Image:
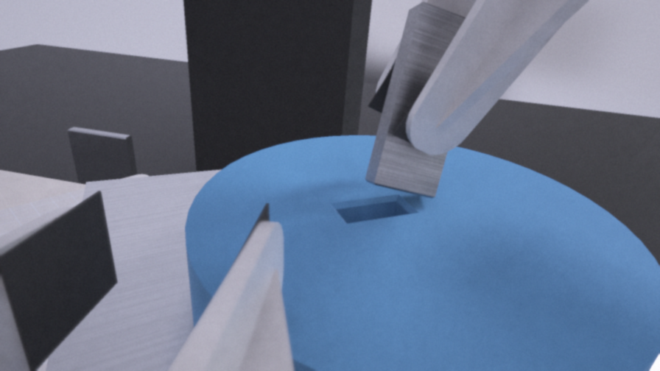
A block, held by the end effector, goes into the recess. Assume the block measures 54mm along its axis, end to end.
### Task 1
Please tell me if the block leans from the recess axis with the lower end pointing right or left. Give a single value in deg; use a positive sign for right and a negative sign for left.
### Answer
-6.3
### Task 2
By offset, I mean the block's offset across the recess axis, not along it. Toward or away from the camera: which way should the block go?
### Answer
Toward the camera
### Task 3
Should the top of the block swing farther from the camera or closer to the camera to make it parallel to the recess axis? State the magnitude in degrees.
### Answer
22.6° closer
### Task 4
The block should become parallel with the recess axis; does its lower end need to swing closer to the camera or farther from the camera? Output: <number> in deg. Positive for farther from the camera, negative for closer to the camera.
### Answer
22.6
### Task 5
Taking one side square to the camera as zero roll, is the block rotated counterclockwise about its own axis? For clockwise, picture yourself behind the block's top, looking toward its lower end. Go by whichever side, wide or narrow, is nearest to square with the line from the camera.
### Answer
Yes
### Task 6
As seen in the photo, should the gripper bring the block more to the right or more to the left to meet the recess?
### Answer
It should bring it more to the left.
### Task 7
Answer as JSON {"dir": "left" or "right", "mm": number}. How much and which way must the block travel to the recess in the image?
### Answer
{"dir": "left", "mm": 6.7}
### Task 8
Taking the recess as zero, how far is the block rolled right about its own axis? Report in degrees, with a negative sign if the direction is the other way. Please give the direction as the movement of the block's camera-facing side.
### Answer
-10.5
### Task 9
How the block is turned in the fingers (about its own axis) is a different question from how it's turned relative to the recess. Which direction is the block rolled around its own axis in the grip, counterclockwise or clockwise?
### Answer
Clockwise
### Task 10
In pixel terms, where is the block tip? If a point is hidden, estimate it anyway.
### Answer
(399, 190)
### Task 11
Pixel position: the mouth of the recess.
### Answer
(374, 207)
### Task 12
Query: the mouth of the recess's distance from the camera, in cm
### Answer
13.0 cm
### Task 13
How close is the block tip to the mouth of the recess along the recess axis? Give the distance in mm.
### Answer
4.0 mm
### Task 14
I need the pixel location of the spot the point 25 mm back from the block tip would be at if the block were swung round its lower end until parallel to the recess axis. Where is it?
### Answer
(411, 111)
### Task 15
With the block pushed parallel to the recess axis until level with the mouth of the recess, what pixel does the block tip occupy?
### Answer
(397, 201)
